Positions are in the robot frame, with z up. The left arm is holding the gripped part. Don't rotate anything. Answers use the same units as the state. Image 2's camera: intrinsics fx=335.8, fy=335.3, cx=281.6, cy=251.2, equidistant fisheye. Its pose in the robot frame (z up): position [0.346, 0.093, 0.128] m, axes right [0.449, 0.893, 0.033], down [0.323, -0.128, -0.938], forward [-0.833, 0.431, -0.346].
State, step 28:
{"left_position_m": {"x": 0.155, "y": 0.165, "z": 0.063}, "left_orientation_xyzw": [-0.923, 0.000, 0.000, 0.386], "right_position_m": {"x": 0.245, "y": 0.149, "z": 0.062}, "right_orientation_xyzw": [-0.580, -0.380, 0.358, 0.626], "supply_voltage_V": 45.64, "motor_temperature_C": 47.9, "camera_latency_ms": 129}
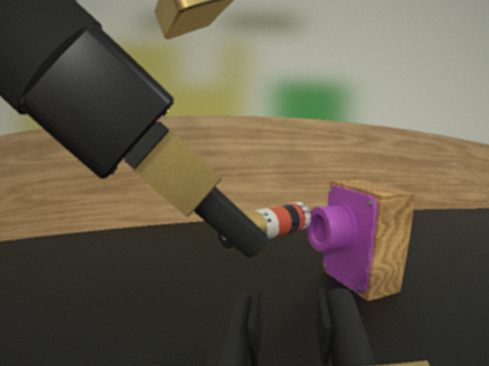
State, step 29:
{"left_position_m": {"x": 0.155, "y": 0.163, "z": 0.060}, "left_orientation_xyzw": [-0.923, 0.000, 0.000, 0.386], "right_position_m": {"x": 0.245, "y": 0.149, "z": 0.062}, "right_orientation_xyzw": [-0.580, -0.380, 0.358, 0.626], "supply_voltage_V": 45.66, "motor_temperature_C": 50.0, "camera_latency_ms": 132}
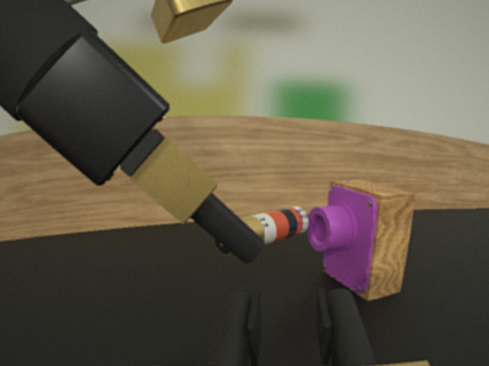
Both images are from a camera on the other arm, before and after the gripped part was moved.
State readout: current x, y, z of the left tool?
{"x": 0.155, "y": 0.163, "z": 0.060}
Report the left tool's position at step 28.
{"x": 0.155, "y": 0.165, "z": 0.063}
